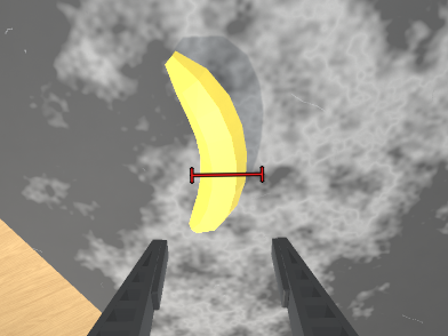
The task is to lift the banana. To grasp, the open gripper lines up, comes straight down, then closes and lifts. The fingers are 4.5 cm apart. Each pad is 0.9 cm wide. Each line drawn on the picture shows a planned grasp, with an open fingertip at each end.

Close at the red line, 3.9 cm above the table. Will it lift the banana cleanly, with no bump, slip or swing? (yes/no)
no
